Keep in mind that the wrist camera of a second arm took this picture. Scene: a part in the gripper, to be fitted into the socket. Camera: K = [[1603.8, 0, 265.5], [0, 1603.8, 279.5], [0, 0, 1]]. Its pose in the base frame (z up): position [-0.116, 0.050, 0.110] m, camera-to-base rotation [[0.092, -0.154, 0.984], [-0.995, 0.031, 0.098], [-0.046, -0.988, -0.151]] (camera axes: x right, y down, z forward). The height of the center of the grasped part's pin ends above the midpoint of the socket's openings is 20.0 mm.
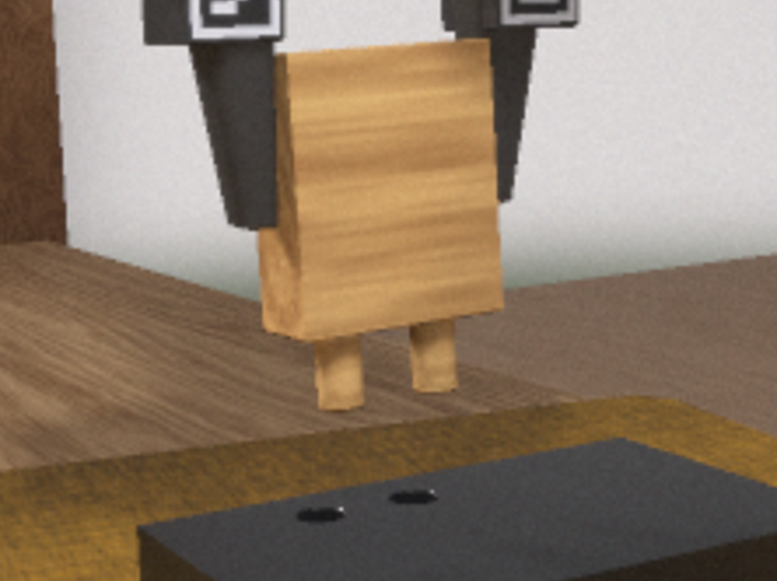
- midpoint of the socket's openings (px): (367, 505)
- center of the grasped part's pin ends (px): (389, 398)
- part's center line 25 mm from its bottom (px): (380, 254)
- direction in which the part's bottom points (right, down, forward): [0.07, 0.99, 0.14]
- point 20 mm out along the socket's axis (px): (363, 394)
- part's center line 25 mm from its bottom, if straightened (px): (384, 254)
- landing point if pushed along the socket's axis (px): (393, 511)
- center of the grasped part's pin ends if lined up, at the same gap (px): (363, 395)
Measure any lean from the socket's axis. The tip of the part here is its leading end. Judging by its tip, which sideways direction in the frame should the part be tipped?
Left
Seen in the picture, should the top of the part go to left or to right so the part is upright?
right
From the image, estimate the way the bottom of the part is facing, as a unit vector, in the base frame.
[0.00, -0.03, -1.00]
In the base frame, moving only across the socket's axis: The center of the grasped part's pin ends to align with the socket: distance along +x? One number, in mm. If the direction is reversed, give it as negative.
3.5
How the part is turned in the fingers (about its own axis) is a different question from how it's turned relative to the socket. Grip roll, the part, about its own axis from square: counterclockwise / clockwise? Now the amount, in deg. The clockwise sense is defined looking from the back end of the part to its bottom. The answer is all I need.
0°
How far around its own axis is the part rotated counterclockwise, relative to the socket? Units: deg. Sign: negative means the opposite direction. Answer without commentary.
1
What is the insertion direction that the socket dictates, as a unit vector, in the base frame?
[0.00, 0.00, -1.00]
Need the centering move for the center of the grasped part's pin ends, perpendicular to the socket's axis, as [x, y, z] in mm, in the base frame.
[3.5, 4.5, 0.0]
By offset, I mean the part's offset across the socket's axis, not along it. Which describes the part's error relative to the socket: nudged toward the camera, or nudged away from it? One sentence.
It's nudged toward the camera.
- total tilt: 2°
